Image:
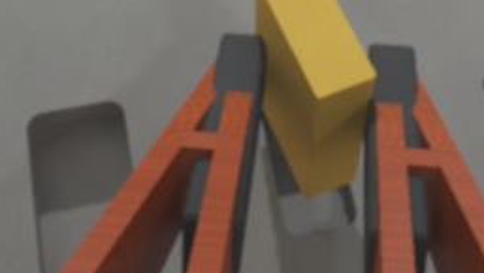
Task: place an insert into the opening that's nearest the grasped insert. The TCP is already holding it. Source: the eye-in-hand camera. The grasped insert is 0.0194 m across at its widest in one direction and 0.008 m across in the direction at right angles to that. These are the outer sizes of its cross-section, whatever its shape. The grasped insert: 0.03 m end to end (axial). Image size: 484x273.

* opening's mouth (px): [306, 159]
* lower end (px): [303, 132]
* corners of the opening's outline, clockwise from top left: [256, 99], [324, 87], [360, 222], [287, 237]
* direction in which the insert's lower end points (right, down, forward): [-0.01, 0.57, 0.82]
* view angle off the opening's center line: 23°
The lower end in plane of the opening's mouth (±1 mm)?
no
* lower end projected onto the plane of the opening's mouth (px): [302, 144]
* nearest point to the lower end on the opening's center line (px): [307, 147]
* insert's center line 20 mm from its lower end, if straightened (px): [307, 68]
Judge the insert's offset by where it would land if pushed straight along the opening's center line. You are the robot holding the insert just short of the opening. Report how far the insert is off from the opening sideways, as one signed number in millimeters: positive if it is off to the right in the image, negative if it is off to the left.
-0.7 mm
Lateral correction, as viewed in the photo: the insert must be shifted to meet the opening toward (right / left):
Right
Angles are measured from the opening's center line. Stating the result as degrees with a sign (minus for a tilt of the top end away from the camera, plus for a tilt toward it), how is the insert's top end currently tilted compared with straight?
-2°
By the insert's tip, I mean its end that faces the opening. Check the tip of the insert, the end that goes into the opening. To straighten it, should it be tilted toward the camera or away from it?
Away from it
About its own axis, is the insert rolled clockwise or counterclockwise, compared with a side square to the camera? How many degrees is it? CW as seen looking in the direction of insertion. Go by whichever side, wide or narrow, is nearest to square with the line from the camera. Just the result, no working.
29° counterclockwise
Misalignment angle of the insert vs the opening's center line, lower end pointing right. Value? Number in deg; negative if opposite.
-1
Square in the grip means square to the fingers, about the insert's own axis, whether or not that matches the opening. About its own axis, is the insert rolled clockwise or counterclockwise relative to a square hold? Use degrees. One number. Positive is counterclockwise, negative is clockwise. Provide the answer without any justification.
28
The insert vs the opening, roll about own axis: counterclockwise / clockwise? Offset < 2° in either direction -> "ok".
counterclockwise
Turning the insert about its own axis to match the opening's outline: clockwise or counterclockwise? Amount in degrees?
12° clockwise
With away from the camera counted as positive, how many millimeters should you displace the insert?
-2.3 mm
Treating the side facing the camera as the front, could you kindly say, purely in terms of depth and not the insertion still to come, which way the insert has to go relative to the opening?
Toward the front
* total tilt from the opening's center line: 2°
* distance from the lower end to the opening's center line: 2.4 mm
